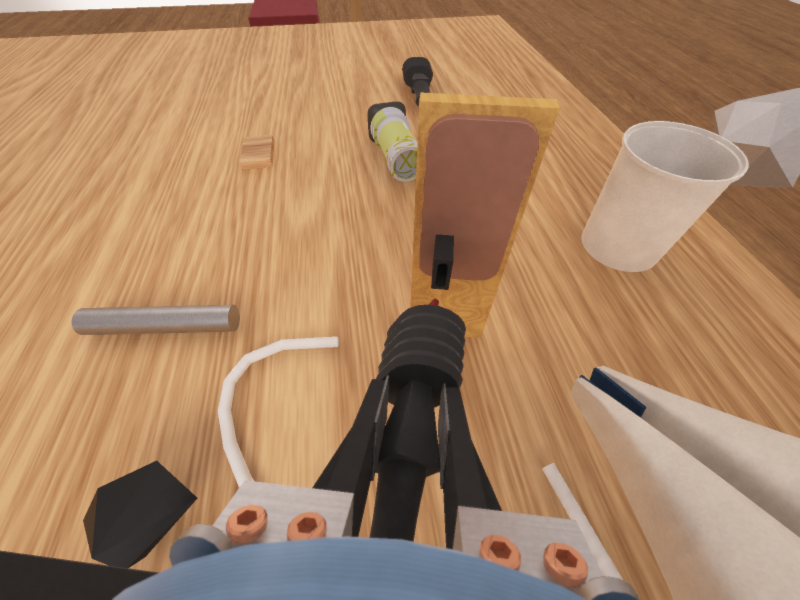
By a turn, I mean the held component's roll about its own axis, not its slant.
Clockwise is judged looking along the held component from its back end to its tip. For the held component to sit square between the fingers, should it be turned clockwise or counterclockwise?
Counterclockwise
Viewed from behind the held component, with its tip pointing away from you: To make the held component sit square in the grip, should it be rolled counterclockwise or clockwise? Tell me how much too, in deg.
Counterclockwise, 26.1°
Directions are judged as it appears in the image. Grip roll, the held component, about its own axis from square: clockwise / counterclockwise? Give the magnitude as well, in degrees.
Clockwise, 26.1°
